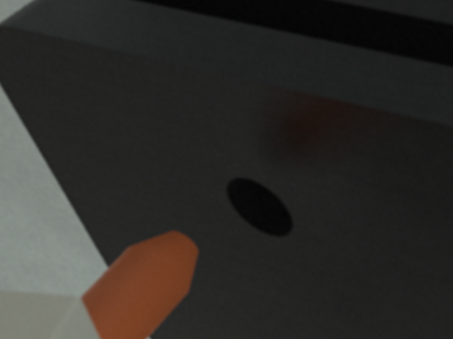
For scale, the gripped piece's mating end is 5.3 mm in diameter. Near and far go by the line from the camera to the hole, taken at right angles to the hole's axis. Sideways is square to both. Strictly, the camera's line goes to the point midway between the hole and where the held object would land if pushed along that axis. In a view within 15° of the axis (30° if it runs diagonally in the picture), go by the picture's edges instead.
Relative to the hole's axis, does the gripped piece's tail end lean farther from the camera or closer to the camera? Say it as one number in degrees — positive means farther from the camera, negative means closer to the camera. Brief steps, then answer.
Tip at (183, 243)
10 mm back along its center line: (99, 334)
If it were straight, that would be at (96, 330)
The difference has a component of 1.9 px farther from the camera
At about 5.41 px/mm, that's 1.9 / 5.41 = 0.4 mm
Its tail end leans asin(0.4 / 10) = 2° that way, so its tip points closer to the camera
Answer: 2
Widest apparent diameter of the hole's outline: 79 px
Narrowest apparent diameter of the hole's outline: 39 px
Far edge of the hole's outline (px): (245, 221)

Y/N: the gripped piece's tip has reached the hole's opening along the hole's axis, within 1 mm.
No
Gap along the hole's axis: 6.5 mm
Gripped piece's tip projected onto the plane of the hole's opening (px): (233, 193)
